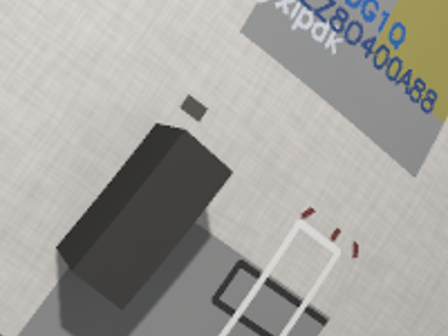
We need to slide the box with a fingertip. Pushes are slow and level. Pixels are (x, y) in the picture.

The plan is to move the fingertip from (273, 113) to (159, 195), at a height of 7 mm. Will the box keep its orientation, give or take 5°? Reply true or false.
true
